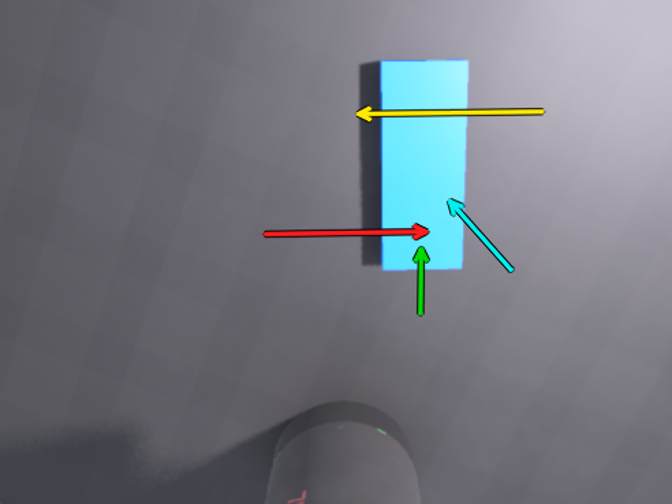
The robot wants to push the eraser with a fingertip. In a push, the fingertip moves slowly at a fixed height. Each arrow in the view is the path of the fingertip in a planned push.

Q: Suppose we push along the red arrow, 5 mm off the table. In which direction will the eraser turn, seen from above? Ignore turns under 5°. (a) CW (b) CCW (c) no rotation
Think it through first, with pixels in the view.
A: The push goes from (265, 234) to (426, 231).
In the view, it goes mostly right.
The center of mass is at (421, 166).
The push's line passes below the center of mass.
Pushing right, below the center of mass, turns it counterclockwise.
Answer: b
